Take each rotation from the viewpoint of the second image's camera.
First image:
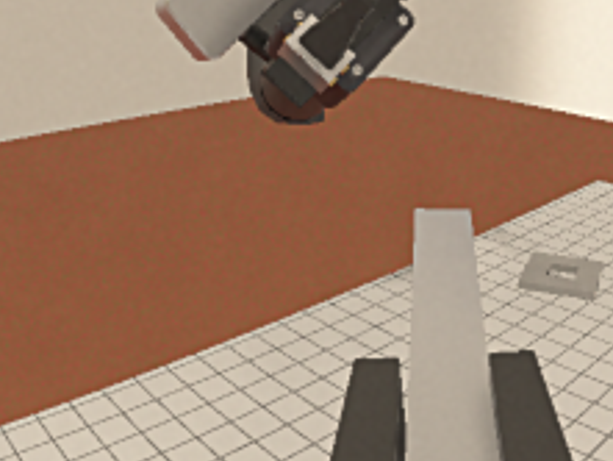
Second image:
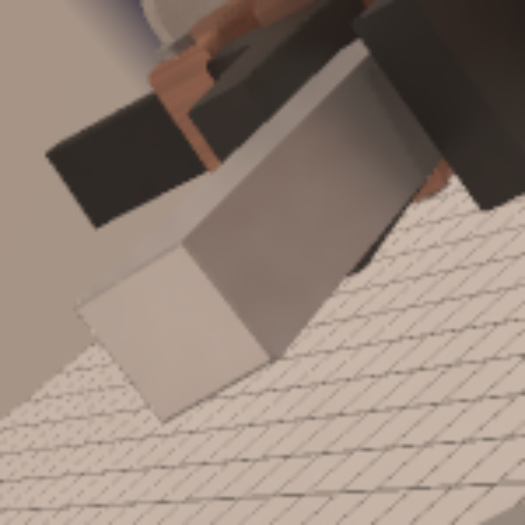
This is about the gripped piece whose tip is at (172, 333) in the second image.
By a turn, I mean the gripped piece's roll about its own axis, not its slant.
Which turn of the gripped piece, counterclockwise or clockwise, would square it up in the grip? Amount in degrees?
4.6° clockwise
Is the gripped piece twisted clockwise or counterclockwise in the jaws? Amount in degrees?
4.6° counterclockwise
